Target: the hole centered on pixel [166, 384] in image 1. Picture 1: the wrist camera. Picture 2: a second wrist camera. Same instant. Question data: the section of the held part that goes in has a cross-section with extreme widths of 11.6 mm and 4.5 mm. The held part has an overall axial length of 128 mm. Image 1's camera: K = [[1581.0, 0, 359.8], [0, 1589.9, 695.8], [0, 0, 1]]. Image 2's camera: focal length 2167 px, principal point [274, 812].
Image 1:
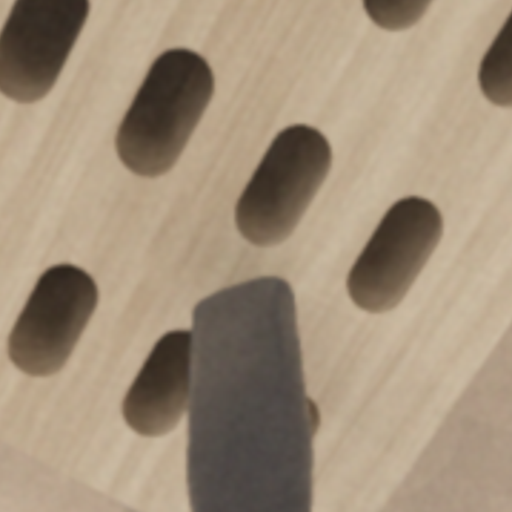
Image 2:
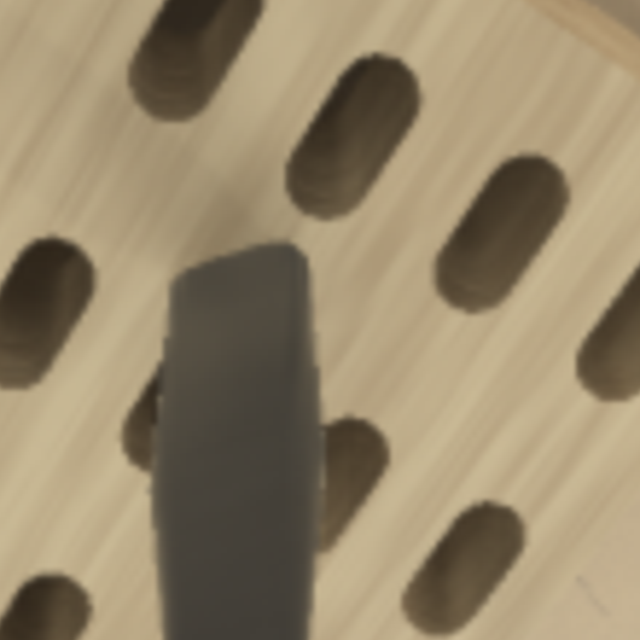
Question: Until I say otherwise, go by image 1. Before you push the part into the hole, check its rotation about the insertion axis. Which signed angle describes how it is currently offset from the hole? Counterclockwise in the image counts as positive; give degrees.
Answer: -41°

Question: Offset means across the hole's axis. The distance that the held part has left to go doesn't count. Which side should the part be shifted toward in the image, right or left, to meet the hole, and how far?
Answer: Left, 8.3 mm

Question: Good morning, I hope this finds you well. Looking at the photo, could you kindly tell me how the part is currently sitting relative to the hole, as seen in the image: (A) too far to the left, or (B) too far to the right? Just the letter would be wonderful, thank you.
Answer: B

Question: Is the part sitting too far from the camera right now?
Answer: No

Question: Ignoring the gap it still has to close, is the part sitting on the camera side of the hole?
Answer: Yes
